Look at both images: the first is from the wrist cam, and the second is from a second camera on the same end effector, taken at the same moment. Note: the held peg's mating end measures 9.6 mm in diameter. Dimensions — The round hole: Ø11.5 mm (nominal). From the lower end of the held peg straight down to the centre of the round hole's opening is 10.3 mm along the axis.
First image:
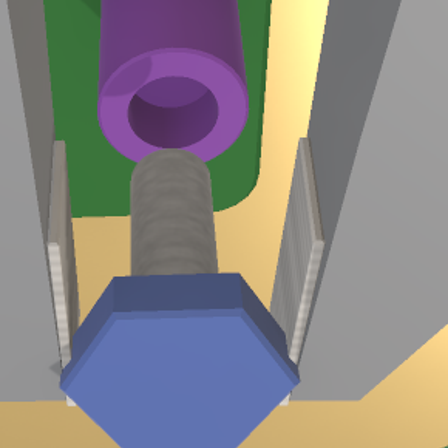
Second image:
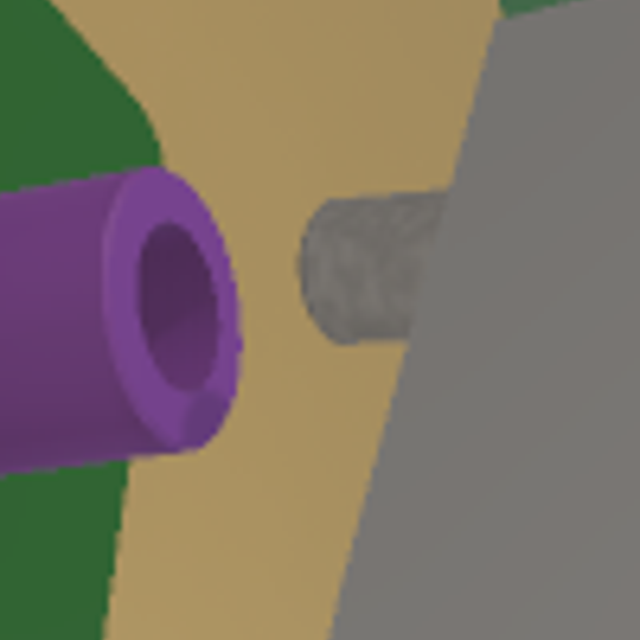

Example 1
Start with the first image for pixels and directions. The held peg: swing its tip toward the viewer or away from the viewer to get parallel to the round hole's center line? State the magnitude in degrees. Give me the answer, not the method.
5° toward
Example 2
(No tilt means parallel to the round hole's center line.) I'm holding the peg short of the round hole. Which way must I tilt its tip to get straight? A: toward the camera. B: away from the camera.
A
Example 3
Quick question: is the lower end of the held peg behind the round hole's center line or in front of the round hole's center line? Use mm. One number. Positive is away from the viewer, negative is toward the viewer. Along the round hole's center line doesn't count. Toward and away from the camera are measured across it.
1.3
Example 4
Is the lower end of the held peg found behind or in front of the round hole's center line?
Behind
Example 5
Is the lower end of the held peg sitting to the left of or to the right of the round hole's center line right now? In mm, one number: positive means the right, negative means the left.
-0.6
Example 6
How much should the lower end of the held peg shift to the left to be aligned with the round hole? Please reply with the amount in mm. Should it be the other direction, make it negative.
-0.6
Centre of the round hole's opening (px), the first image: [172, 113]
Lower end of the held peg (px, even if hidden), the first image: [170, 176]
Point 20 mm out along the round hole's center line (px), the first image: [177, 225]
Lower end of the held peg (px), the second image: [325, 272]
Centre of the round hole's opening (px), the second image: [179, 307]
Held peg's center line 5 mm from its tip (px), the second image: [395, 267]
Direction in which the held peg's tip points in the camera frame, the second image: [-0.91, 0.08, 0.40]
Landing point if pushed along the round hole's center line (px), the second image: [185, 294]
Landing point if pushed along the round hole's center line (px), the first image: [168, 122]
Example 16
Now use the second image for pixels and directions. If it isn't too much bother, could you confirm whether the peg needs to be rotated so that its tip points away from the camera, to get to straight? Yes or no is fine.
No
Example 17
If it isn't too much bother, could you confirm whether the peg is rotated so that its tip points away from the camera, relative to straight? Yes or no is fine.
Yes
